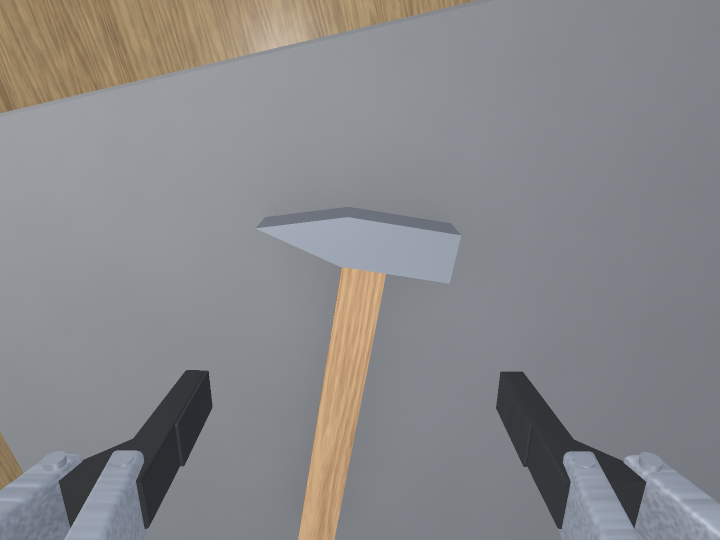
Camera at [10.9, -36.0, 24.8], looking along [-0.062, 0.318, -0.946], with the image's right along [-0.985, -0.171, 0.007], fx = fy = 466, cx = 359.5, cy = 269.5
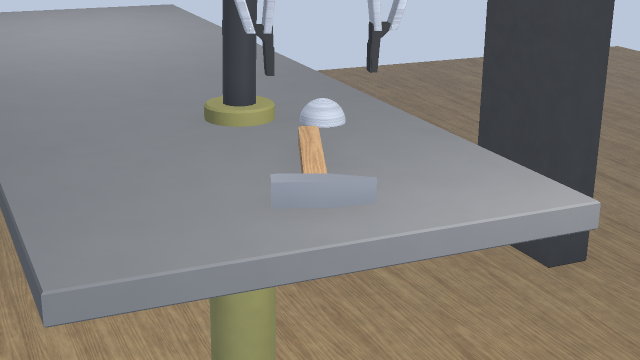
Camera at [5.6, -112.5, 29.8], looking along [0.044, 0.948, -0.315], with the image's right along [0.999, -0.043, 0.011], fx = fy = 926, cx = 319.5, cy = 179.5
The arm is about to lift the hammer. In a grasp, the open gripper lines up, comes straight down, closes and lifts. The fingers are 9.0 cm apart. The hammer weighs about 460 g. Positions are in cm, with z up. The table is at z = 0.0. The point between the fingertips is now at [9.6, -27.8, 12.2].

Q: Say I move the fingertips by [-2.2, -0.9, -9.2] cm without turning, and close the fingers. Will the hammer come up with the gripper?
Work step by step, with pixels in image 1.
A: Open fingertips: [311, 275] and [492, 276]
Their height above the table: 2.9 cm
Way in: clear.
Between the pads: nothing. They close 0.4 cm short of it.
Answer: No.

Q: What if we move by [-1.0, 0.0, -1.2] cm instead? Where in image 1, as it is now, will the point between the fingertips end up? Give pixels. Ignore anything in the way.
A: [385, 374]

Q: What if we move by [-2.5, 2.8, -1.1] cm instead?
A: [411, 447]

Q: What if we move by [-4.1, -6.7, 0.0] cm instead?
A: [545, 201]

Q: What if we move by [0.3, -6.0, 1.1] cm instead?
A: [382, 209]

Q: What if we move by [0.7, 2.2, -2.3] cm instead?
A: [325, 402]

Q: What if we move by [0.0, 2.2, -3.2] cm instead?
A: [345, 390]

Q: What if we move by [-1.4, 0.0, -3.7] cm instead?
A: [391, 341]
